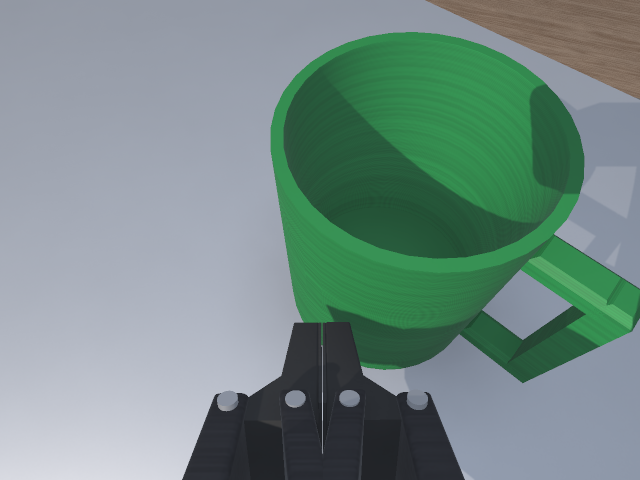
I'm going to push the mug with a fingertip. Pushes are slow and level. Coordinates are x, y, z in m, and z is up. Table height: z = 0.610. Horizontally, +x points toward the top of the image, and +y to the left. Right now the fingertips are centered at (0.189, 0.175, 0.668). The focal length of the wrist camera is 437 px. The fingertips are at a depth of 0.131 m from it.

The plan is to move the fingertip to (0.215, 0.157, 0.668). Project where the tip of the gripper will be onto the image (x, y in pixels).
(378, 273)

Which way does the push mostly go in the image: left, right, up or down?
up

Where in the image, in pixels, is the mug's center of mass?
(406, 244)

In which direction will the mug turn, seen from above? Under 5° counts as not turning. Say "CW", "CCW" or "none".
none
